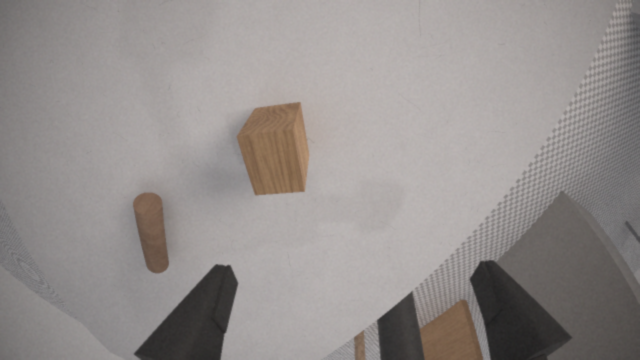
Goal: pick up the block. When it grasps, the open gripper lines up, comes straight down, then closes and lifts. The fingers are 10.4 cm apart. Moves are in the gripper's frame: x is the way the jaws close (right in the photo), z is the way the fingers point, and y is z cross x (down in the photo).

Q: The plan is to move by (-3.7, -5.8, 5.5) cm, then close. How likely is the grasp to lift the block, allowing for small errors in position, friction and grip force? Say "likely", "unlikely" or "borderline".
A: borderline

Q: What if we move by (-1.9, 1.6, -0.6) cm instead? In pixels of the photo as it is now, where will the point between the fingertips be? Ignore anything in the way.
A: (314, 309)

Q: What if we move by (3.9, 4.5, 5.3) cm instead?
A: (406, 247)
